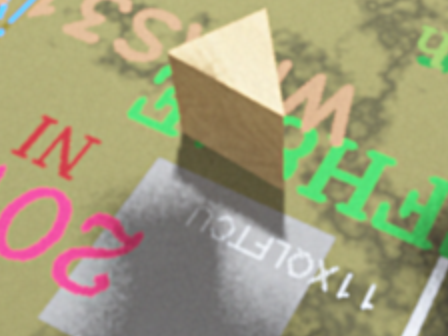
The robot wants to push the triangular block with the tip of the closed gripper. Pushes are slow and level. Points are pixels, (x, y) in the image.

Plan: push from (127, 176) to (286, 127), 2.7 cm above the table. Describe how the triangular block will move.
It slides, and turns counterclockwise by about 30° (seen from above).
